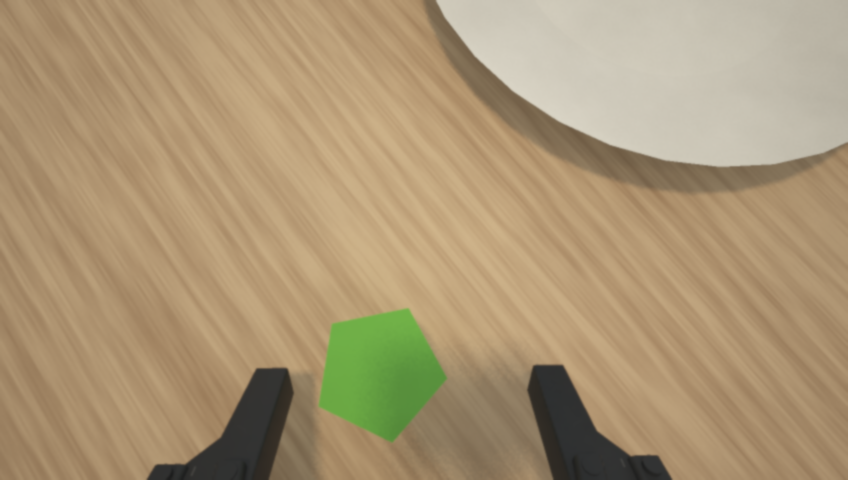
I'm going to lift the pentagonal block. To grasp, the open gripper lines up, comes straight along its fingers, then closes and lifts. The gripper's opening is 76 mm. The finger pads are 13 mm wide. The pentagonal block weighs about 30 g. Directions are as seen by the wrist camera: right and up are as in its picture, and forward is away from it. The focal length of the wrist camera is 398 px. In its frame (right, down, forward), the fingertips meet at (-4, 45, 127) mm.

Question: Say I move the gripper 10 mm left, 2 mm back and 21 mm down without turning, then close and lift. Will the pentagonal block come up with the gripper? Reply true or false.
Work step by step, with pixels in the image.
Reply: Open fingertips: (258, 451) and (501, 446)
Their height above the table: 17 mm
Way in: clear.
Between the pads: nothing. They close 5 mm to the side of it.
Answer: false

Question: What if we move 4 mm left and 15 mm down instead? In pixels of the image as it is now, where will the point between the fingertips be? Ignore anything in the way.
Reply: (400, 427)

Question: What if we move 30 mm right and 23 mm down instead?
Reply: (504, 451)

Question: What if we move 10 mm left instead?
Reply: (381, 379)
